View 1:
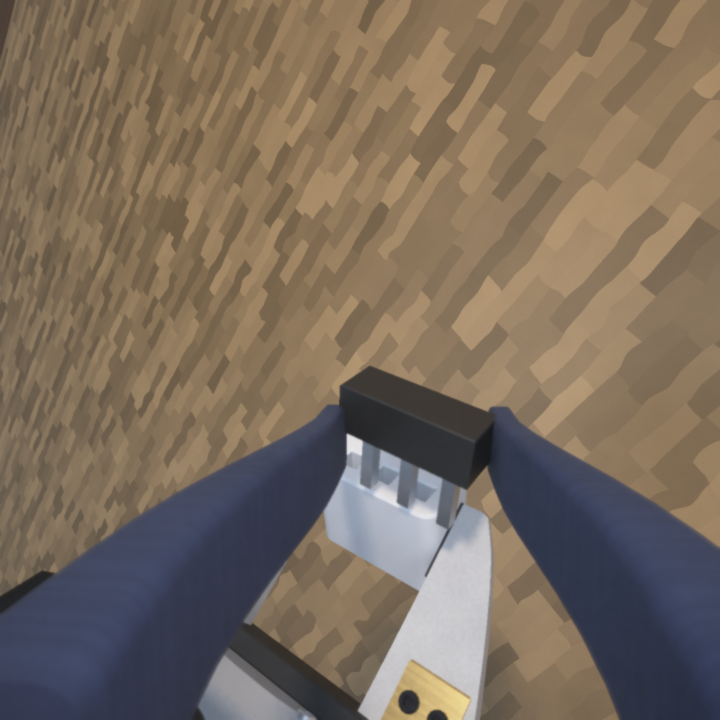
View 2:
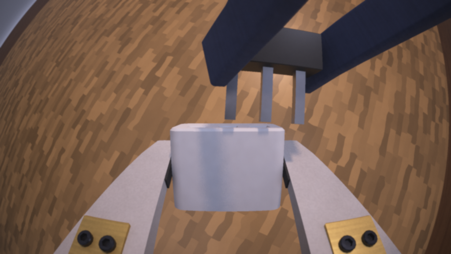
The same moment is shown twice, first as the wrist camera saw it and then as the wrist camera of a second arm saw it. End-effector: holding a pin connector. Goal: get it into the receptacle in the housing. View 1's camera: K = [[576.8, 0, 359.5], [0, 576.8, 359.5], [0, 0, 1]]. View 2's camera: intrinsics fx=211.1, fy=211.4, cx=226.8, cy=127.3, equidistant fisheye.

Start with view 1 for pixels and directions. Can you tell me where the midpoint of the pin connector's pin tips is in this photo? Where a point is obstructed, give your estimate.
[405, 502]

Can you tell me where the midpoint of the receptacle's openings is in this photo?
[385, 473]

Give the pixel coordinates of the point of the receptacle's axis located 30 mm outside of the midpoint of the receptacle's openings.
[381, 387]

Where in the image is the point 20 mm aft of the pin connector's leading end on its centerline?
[412, 442]

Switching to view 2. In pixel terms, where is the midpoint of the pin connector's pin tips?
[264, 121]

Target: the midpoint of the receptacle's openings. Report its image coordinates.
[228, 126]

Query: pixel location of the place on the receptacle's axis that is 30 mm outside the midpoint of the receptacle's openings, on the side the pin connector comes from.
[228, 48]

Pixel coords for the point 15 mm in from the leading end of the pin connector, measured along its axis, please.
[266, 78]

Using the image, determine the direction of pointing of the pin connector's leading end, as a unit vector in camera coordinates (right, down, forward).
[-0.06, 1.00, 0.01]

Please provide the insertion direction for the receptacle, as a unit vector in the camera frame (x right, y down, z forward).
[0.00, 0.99, 0.10]

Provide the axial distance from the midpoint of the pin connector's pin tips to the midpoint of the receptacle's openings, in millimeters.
2.4

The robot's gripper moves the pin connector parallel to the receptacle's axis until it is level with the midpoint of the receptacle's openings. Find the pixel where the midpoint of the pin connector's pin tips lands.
[264, 128]

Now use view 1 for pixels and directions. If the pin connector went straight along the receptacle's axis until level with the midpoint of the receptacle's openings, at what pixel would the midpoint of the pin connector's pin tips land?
[405, 508]

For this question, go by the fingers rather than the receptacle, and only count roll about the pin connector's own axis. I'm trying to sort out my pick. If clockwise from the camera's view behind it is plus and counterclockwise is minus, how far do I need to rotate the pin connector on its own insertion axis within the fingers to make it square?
-30°

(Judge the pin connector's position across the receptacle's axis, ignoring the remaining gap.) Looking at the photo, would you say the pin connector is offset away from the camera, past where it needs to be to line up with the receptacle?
No

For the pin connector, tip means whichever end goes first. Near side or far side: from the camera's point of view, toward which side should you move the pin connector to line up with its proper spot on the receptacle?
Far side

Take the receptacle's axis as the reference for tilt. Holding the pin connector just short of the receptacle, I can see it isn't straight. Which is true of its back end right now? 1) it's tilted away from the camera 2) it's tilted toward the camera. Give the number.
1

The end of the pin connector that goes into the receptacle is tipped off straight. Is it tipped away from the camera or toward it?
toward

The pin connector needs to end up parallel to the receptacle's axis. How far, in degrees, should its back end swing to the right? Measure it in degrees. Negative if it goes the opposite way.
-6

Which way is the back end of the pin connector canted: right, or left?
It's canted right.

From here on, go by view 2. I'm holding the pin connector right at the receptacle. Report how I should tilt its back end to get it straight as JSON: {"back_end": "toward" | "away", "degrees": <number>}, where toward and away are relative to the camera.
{"back_end": "toward", "degrees": 6}
